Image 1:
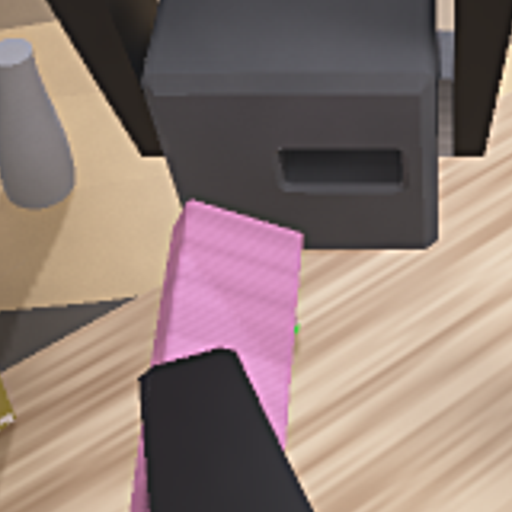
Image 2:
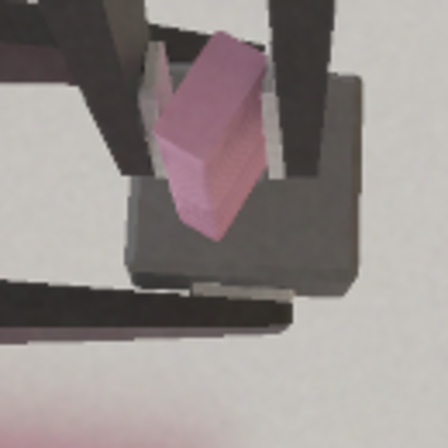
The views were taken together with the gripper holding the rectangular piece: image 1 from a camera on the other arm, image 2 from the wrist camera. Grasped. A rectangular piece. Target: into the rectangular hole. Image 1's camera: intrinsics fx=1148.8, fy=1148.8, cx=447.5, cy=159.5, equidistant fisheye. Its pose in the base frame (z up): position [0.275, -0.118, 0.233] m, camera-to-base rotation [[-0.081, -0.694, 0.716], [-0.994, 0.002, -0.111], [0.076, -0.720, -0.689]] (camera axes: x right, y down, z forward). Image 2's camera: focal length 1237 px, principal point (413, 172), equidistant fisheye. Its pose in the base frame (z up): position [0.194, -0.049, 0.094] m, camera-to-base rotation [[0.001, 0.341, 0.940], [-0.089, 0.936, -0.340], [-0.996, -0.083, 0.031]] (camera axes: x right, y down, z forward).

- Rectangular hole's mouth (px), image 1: (341, 171)
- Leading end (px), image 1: (237, 232)
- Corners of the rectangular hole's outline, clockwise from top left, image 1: (276, 152), (401, 152), (403, 189), (284, 189)
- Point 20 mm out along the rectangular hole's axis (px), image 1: (332, 307)
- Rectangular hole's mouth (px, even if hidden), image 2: (237, 133)
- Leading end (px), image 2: (223, 189)
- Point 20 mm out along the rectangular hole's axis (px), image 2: (240, 95)
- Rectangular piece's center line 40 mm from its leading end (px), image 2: (212, 107)
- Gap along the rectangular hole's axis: 10.7 mm
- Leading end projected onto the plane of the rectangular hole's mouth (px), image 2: (222, 205)
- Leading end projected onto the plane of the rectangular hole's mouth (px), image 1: (246, 162)
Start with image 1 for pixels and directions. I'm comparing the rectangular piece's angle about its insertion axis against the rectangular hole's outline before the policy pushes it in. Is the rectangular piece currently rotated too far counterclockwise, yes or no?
No.
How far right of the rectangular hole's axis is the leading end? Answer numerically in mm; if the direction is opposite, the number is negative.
-12.3
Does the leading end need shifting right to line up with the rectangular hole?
Yes
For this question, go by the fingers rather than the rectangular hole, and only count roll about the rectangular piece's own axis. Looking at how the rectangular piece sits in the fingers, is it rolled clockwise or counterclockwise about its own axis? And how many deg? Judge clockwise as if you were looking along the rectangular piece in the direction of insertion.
Clockwise, 29 degrees
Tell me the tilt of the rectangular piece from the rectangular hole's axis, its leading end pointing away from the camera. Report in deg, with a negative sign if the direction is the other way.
3
